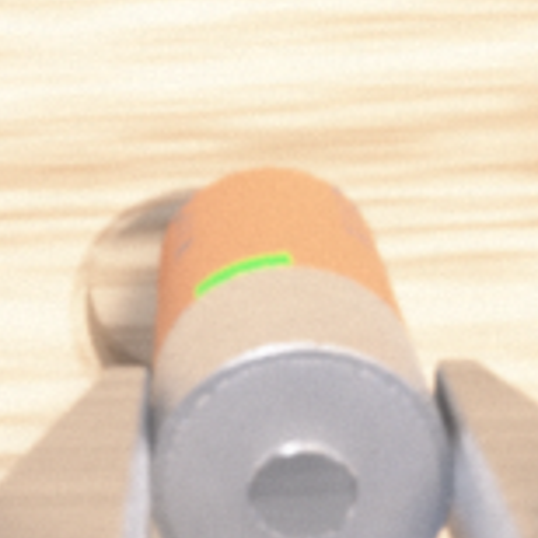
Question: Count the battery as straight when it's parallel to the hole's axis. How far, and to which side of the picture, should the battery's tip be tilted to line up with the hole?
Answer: 3° to the left
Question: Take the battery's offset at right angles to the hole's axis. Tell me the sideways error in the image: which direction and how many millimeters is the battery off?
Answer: Right, 9.4 mm
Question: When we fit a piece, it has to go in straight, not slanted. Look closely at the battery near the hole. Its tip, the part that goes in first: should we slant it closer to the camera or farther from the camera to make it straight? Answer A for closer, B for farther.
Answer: B
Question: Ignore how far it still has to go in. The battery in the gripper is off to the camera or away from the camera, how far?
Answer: To the camera, 6.4 mm.
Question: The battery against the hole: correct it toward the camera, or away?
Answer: away
